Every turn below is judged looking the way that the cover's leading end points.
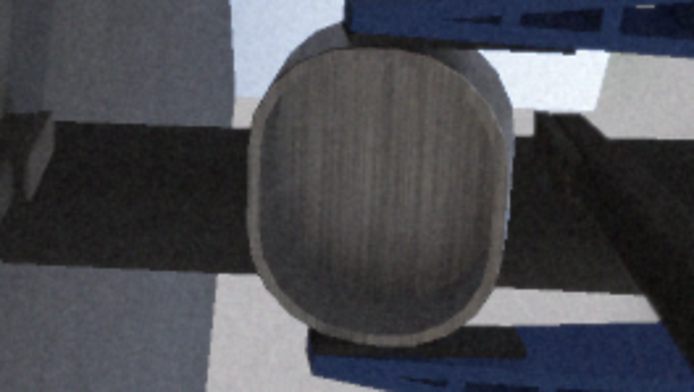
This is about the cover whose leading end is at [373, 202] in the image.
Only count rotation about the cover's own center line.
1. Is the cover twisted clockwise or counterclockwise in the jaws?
Clockwise

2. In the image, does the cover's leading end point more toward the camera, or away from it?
Toward
